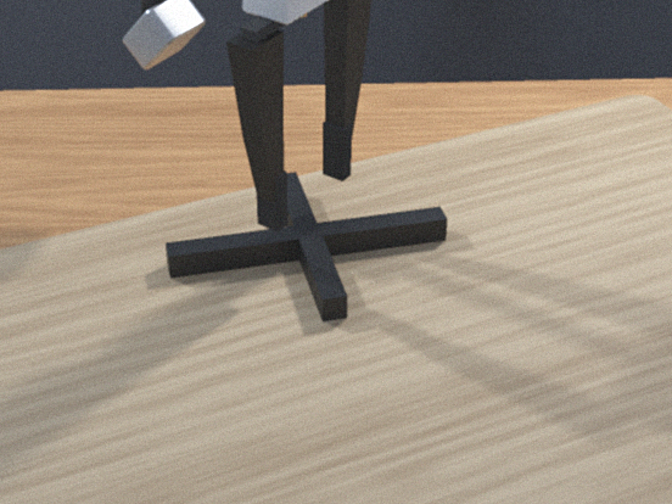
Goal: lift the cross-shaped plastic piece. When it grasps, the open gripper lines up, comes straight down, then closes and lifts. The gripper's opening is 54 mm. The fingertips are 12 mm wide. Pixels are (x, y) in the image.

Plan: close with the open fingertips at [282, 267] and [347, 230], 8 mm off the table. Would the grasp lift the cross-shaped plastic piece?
No.
